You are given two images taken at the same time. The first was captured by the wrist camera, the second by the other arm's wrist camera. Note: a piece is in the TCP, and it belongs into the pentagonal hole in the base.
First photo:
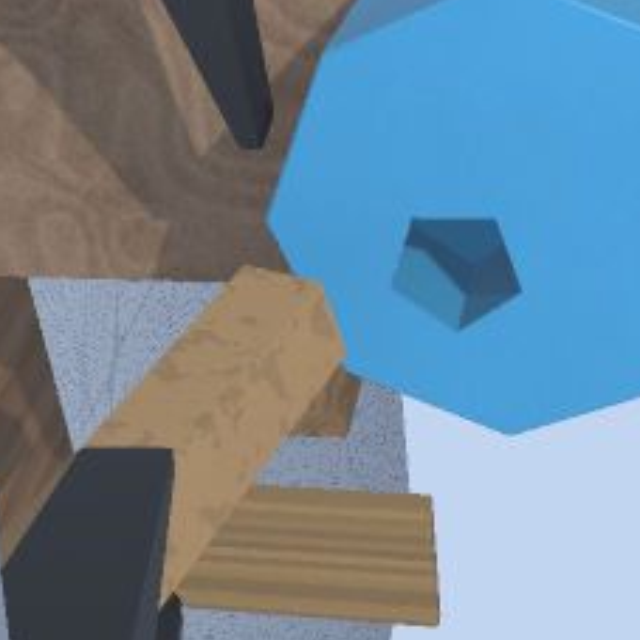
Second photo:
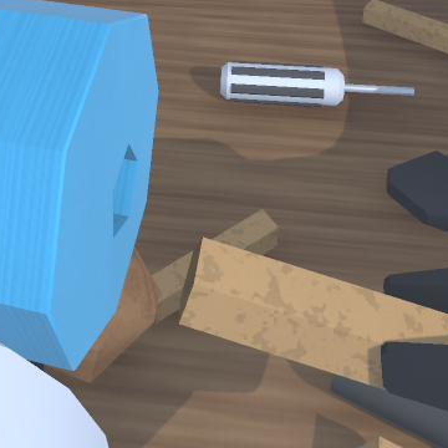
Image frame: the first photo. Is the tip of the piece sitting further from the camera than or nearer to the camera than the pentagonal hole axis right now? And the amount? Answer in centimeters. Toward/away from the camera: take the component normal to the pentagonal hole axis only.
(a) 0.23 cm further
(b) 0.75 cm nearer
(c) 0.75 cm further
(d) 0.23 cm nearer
c
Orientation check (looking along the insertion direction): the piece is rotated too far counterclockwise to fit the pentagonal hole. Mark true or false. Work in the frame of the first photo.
False
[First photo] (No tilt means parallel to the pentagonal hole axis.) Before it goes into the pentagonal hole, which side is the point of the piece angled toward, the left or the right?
It's angled toward the right.
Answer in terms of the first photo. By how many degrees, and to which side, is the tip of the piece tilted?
11° to the right
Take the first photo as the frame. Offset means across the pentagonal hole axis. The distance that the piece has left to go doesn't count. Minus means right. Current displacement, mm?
16.5 mm
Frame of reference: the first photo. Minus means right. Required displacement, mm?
-16.5 mm
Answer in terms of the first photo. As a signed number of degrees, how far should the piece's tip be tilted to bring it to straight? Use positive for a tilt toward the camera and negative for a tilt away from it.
-11°
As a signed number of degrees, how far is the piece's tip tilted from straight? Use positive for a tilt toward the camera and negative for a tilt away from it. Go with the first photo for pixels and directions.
+11°
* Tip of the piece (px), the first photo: [285, 320]
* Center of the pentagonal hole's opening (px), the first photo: [454, 270]
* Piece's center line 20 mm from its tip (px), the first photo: [200, 424]
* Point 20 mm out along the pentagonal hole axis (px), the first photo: [433, 353]
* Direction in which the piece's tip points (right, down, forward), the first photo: [0.42, -0.54, 0.73]
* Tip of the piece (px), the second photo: [189, 278]
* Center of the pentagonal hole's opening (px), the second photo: [124, 190]
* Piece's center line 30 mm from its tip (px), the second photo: [352, 329]
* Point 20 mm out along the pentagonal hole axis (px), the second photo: [239, 211]
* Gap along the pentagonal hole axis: 1.17 cm
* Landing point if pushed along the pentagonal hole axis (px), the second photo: [127, 265]
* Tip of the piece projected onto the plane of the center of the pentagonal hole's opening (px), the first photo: [306, 275]
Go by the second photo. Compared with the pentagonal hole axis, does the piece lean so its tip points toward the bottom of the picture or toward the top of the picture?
Up
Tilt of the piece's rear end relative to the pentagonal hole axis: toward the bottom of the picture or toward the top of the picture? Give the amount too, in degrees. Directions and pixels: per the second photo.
Down, 6°
